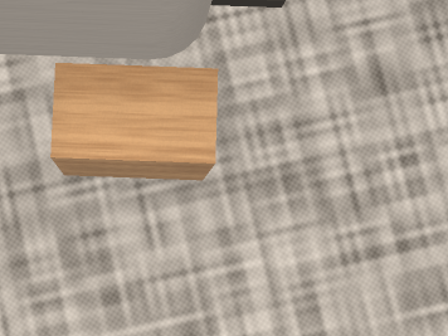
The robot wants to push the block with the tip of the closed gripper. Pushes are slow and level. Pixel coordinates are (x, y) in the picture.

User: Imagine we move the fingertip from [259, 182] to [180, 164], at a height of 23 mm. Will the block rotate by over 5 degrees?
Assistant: Yes.
